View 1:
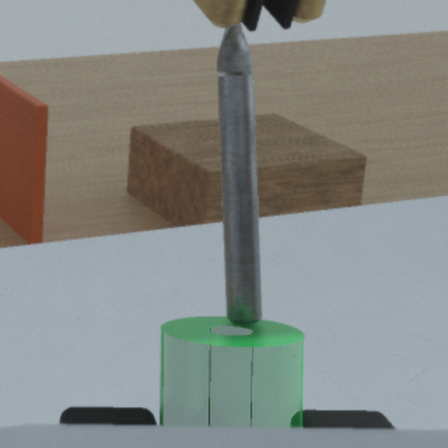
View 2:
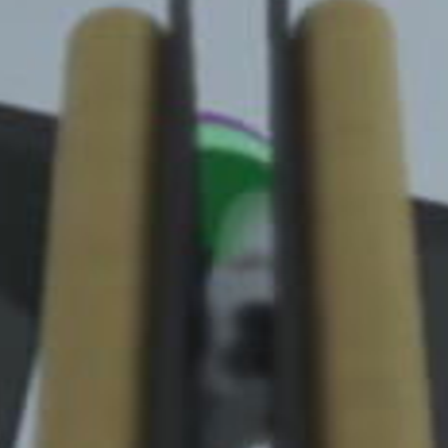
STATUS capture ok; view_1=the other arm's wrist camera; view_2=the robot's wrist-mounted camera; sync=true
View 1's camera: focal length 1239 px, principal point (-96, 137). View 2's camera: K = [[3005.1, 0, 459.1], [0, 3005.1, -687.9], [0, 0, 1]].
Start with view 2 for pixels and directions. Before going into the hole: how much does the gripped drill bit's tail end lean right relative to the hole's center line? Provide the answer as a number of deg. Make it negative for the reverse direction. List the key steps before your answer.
Leading end at (258, 225)
50 mm back along its center line: (236, 412)
If it were straight, that would be at (333, 406)
The difference has a component of 96.5 px left
At about 33.38 px/mm, that's 96.5 / 33.38 = 2.9 mm
Its tail end leans asin(2.9 / 50) = 3° that way, so its leading end points right
=> -3

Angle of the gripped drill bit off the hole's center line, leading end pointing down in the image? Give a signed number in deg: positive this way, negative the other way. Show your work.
Leading end at (258, 225)
50 mm back along its center line: (236, 412)
If it were straight, that would be at (333, 406)
The difference has a component of 4.7 px down in the image
At about 35.07 px/mm, that's 4.7 / 35.07 = 0.1 mm
Its tail end leans asin(0.1 / 50) = 0° that way
=> 0

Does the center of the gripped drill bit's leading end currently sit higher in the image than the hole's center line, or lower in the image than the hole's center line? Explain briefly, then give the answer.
Leading end at (258, 225), hole at (200, 291)
Gap along the axis ≈ 0.2 mm
Pushed straight in, it lands at (258, 225)
Its miss has a component of 65.2 px up in the image
Scale that way ≈ 22.55 px/mm
Offset = 65.2 / 22.55 = 2.9 mm
=> higher

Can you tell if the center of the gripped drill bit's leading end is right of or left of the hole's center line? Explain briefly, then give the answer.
Leading end at (258, 225), hole at (200, 291)
Gap along the axis ≈ 0.2 mm
Pushed straight in, it lands at (258, 225)
Its miss has a component of 57.0 px right
Scale that way ≈ 21.7 px/mm
Offset = 57.0 / 21.7 = 2.6 mm
=> right
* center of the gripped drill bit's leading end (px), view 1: (244, 320)
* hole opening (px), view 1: (231, 330)
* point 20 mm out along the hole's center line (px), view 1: (234, 115)
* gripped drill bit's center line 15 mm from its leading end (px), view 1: (238, 164)
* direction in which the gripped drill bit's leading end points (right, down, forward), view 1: [0.06, 1.00, 0.08]
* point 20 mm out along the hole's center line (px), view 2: (213, 356)
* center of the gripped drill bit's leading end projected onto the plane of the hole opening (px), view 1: (244, 323)

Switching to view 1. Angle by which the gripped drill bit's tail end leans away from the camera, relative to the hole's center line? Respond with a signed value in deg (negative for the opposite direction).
-2

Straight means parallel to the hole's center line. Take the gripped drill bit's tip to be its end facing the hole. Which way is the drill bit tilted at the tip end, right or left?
Right
